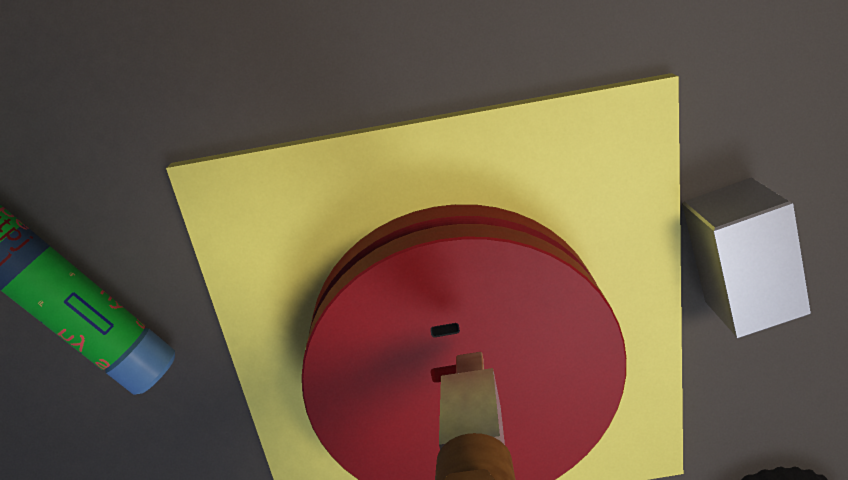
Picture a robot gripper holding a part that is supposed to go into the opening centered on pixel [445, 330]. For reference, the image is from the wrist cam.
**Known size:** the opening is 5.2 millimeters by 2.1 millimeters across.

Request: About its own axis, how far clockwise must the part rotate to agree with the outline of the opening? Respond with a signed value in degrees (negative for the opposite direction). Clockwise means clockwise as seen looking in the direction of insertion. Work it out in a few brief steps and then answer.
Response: Across its leading end, its midline runs from (456, 359) to (482, 355)
Matched to the opening, that would run from (456, 358) to (482, 355)
So it's rolled about 2° anticlockwise
=> 2
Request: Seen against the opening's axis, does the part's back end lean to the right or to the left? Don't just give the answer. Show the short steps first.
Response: Leading end at (469, 357)
30 mm back along its center line: (474, 472)
If it were straight, that would be at (492, 478)
The difference has a component of 17.1 px to the left
At about 7.2 px/mm, that's 17.1 / 7.2 = 2.4 mm
Its back end leans asin(2.4 / 30) = 5° that way, so its leading end points to the right
=> left
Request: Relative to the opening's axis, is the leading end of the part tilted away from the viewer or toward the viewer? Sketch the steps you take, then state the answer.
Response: If it were straight, the part would be seen about 34° from end-on
It's seen about 32° from end-on
Its back end leans 34 - 32 = 2° toward the viewer, so its leading end points away from the viewer
=> away
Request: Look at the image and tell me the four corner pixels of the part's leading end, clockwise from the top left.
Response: (455, 355), (481, 351), (483, 359), (457, 363)
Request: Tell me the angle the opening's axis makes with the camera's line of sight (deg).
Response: 32 degrees
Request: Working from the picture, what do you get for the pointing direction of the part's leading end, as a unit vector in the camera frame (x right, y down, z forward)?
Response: [0.04, -0.37, 0.93]
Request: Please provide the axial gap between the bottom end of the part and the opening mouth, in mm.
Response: 10.3 mm
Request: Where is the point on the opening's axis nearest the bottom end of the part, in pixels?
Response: (449, 360)
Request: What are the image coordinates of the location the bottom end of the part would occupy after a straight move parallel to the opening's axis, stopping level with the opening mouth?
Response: (463, 327)
